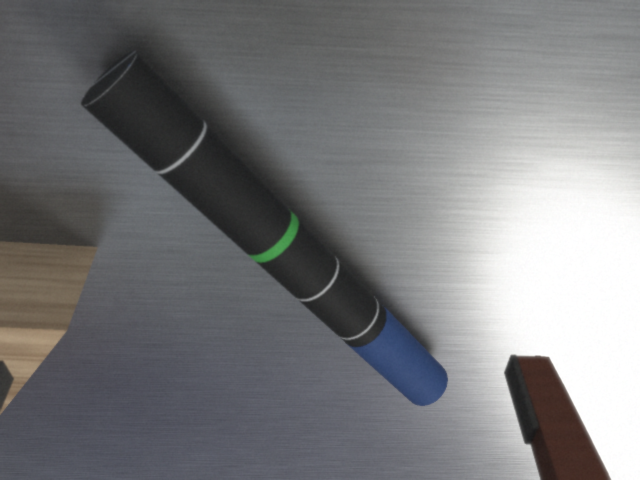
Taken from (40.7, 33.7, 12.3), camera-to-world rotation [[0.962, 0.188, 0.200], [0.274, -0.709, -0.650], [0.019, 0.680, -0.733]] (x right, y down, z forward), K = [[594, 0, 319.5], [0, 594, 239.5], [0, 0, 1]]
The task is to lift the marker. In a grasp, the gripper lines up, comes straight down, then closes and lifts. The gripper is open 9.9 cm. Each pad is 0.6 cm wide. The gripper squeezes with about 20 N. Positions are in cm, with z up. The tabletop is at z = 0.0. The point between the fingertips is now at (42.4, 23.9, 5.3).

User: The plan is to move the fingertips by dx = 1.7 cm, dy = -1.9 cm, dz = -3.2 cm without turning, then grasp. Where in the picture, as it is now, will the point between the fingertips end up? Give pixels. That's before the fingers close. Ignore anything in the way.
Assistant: (313, 314)

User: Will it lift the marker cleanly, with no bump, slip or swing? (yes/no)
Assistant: no
